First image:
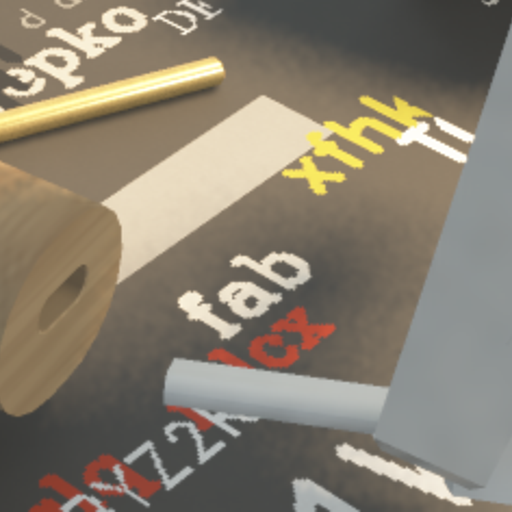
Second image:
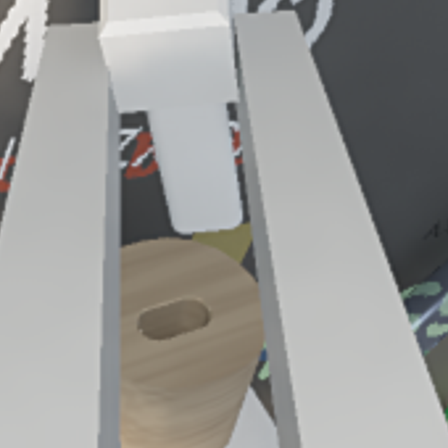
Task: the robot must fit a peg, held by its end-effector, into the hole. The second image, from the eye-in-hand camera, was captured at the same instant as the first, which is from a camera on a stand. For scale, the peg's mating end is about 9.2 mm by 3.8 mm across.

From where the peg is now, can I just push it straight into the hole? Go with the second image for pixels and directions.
Not yet. Swing the peg's back end 14 degrees to the right and 16 degrees further from the camera, pivoting on its tip. Turn it 26 degrees anticlockwise, as seen from its back end. Move the peg 1 mm to the left and 3 mm nearer to the camera. Then slide it straight in.
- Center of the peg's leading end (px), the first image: (169, 381)
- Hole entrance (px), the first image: (63, 299)
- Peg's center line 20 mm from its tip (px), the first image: (349, 406)
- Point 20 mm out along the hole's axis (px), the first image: (214, 367)
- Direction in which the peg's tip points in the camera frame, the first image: [-0.96, -0.10, 0.25]
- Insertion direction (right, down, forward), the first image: [-0.80, -0.32, 0.50]
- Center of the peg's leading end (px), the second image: (207, 218)
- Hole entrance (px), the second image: (174, 317)
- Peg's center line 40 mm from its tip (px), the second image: (168, 10)
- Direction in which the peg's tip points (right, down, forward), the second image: [0.07, 0.67, 0.74]
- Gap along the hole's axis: 16 mm
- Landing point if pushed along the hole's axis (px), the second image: (183, 299)
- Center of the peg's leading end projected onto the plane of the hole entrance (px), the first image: (50, 326)
